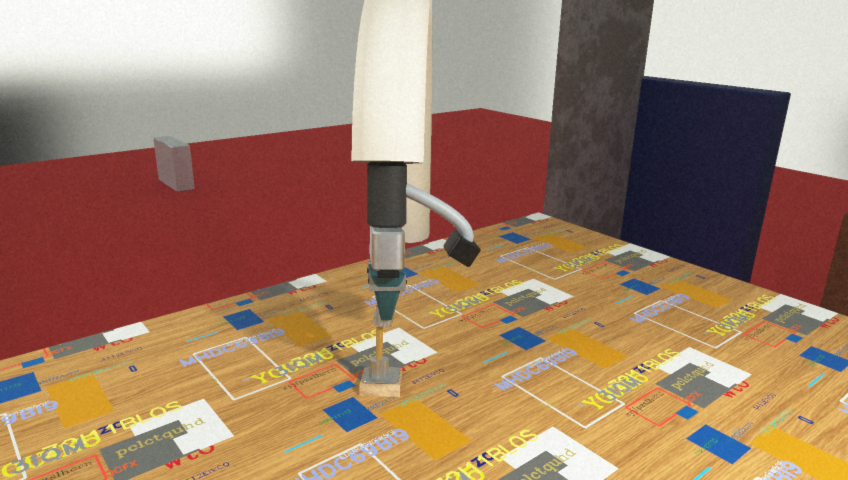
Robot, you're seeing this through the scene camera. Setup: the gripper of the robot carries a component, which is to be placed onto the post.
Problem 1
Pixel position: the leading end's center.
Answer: x=381, y=324
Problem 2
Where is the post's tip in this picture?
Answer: x=379, y=327
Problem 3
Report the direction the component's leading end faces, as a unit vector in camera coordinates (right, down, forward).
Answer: [-0.20, 0.97, 0.10]
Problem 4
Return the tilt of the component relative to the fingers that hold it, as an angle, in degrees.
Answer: 11 degrees
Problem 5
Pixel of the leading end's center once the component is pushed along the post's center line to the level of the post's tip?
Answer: x=381, y=327
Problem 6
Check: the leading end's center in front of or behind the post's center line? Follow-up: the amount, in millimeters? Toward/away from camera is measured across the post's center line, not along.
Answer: Hard to tell from this view: somewhere between 8 mm in front and 8 mm behind. A closer look or another angle would help.
